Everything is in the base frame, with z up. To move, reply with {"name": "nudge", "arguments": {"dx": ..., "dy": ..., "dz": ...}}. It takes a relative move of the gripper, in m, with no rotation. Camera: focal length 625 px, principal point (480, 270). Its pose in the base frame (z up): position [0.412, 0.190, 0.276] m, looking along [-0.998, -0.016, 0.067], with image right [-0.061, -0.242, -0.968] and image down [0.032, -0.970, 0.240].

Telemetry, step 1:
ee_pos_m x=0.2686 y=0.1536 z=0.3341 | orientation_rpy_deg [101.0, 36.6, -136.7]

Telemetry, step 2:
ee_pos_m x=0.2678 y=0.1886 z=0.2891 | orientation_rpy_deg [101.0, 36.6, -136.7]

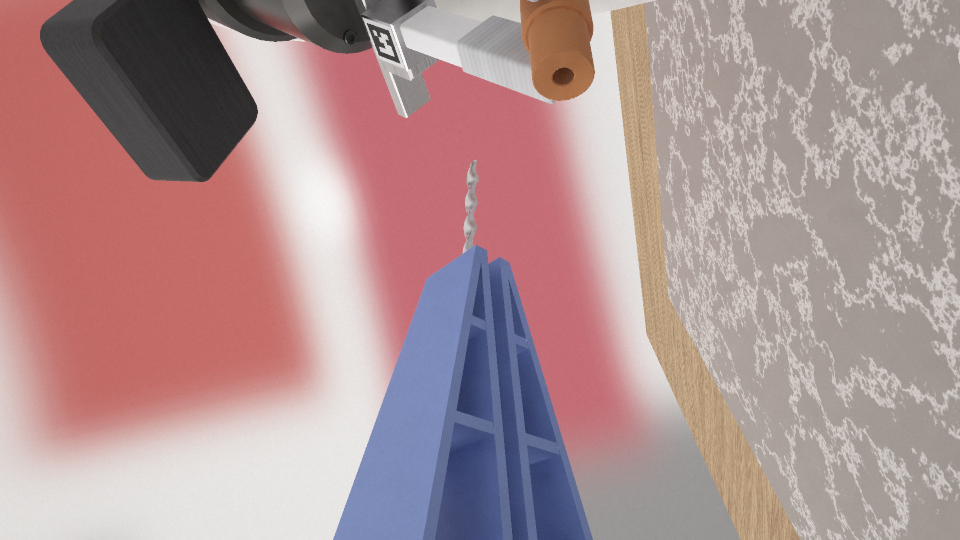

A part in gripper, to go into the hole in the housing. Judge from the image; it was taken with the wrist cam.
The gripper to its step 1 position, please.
{"name": "nudge", "arguments": {"dx": 0.0008, "dy": -0.0350, "dz": 0.0450}}
